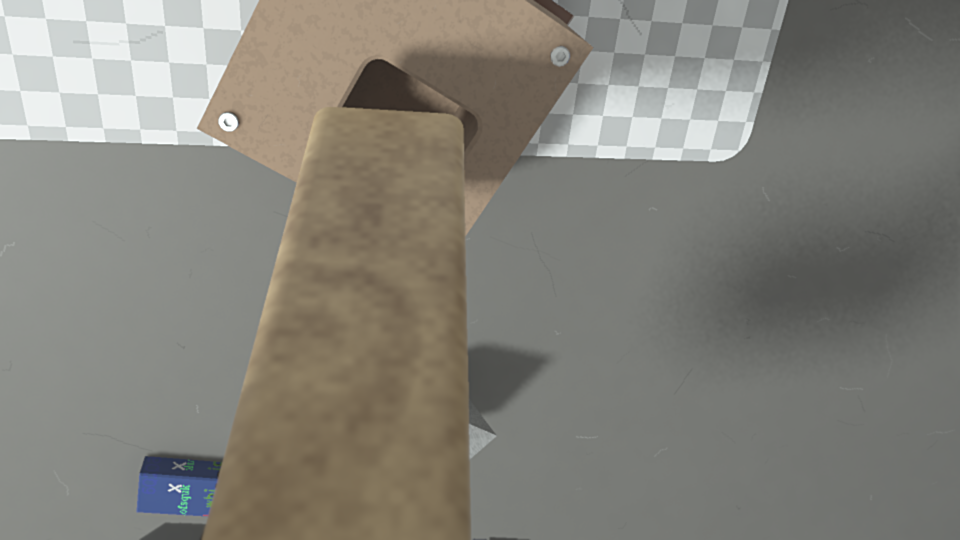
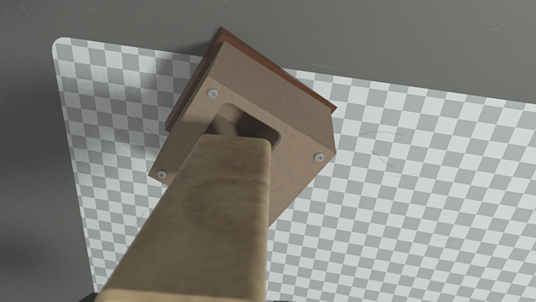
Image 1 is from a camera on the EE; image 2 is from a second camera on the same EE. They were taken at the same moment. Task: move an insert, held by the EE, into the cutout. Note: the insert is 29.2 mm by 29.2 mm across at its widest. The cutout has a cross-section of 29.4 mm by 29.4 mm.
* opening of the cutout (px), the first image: [397, 142]
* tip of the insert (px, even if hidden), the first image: [389, 169]
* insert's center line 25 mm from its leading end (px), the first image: [380, 248]
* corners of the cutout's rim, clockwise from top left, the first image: [372, 53], [484, 122], [419, 222], [310, 162]
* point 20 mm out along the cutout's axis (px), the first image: [395, 171]
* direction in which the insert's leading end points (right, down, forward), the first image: [-0.03, -0.68, 0.74]
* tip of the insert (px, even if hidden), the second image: [233, 169]
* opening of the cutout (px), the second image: [237, 142]
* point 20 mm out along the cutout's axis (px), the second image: [230, 168]
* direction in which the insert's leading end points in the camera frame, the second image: [0.02, -0.30, 0.95]
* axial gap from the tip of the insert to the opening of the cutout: 20.3 mm
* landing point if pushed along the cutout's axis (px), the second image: [239, 143]
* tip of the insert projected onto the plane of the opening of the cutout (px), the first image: [392, 140]

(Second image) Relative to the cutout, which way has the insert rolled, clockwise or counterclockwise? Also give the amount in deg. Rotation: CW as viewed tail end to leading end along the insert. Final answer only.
29° counterclockwise

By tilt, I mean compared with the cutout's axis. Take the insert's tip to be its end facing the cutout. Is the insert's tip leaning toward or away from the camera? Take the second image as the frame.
It's leaning away from the camera.

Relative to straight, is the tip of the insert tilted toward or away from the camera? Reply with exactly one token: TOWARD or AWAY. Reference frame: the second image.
AWAY

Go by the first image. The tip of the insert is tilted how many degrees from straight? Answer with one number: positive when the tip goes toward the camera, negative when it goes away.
+16°
